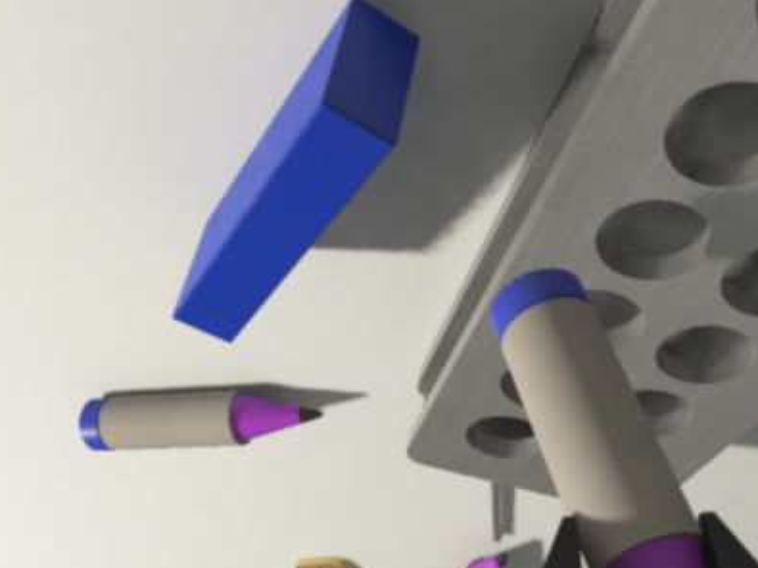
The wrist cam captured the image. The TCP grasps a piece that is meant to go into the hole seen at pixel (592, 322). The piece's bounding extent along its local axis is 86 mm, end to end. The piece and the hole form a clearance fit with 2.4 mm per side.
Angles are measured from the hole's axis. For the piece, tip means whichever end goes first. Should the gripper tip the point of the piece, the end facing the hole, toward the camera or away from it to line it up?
Toward the camera

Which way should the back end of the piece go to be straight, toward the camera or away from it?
Away from the camera, by 2°.

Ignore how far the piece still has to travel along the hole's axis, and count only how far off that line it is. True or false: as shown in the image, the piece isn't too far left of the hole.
False

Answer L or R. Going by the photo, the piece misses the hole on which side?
L

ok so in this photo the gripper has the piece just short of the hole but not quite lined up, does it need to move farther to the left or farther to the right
farther to the right

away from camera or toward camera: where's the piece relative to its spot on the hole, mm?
toward camera, 30.9 mm

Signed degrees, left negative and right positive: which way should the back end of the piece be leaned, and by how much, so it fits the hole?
-22°

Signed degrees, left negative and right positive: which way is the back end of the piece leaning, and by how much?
+22°

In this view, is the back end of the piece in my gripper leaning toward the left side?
No
